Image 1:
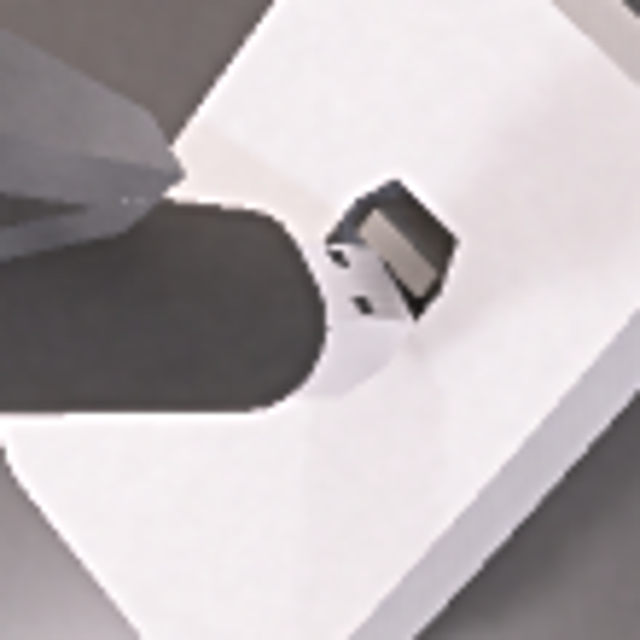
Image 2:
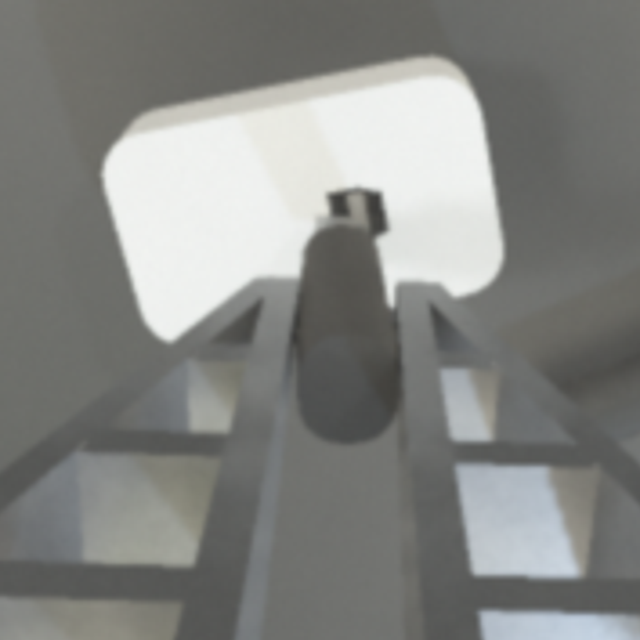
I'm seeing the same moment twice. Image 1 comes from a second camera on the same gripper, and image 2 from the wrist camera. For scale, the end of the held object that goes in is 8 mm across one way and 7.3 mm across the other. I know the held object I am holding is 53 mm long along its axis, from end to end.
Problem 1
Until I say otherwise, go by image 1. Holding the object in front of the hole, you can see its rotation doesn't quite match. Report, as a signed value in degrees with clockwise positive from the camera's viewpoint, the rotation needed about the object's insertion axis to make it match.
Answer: -13 degrees

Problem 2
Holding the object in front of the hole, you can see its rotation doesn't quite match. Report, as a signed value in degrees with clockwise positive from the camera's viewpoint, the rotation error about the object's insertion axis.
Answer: +13 degrees

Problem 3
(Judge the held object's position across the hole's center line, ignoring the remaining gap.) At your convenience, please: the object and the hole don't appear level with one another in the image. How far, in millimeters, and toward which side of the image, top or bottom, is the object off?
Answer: Toward the bottom, 4 mm

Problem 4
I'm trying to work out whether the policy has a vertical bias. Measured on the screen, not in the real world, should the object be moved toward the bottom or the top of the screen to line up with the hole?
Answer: Top

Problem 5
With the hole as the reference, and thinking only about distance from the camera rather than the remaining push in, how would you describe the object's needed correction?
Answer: Closer to the camera

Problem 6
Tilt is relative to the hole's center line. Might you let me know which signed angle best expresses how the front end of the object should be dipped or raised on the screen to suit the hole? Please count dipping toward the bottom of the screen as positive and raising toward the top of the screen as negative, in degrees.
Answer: -5°
